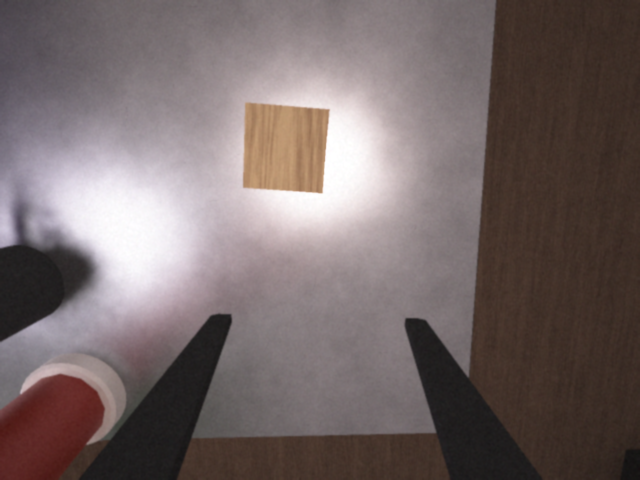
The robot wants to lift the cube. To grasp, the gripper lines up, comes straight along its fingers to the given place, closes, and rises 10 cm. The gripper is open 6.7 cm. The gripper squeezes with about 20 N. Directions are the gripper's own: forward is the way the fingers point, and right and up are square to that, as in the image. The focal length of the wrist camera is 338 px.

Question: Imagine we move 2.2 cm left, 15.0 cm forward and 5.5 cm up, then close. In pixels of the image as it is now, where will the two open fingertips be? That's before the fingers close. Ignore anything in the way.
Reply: (244, 115) and (339, 117)

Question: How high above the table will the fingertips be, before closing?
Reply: 4.2 cm

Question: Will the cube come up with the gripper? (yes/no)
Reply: yes
